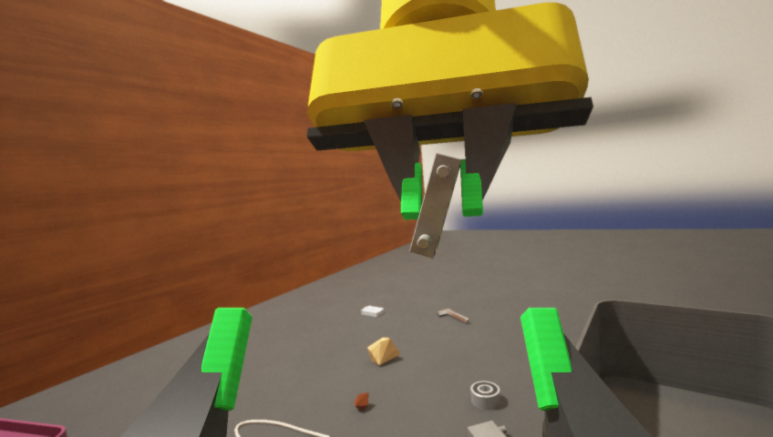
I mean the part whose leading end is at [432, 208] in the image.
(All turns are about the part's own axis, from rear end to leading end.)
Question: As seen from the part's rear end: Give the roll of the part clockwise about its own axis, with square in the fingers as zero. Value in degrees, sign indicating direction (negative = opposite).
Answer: -19
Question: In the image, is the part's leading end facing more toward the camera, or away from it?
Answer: Toward
